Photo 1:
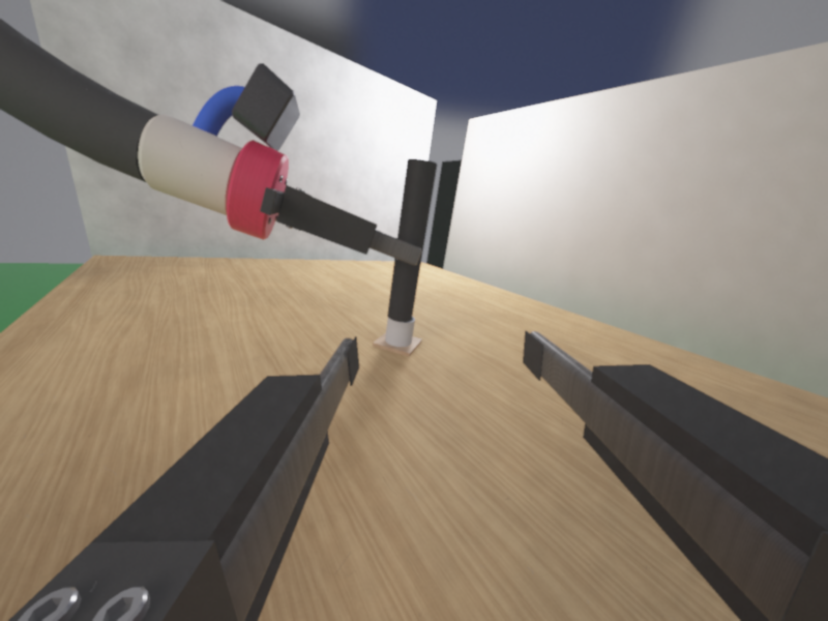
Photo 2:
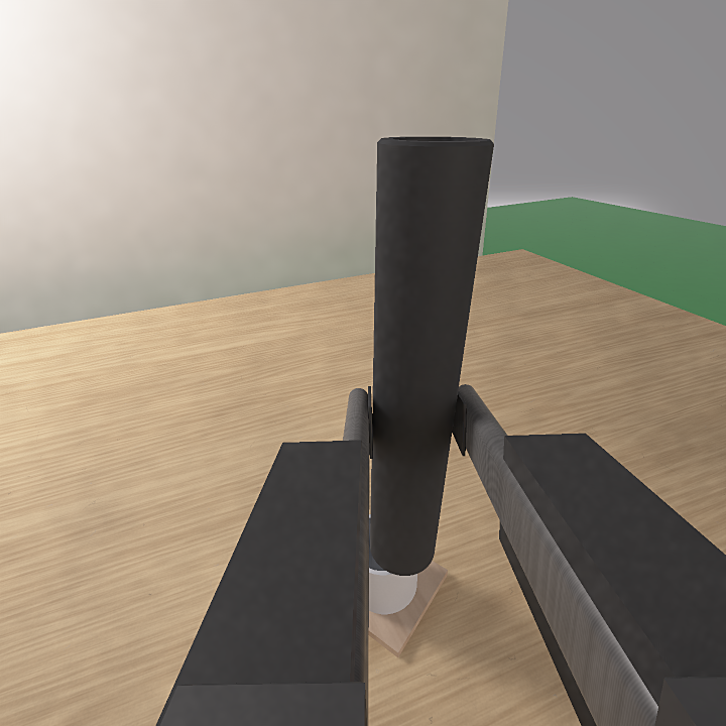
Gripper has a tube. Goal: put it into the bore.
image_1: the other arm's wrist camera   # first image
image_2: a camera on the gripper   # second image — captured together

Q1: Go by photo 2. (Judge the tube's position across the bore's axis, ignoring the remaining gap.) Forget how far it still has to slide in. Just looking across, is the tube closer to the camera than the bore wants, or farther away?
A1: closer
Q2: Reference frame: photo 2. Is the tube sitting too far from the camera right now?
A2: No
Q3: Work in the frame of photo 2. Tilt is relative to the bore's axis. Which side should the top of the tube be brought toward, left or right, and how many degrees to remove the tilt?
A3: Left, 3°
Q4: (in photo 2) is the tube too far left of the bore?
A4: no
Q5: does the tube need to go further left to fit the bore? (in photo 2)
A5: yes
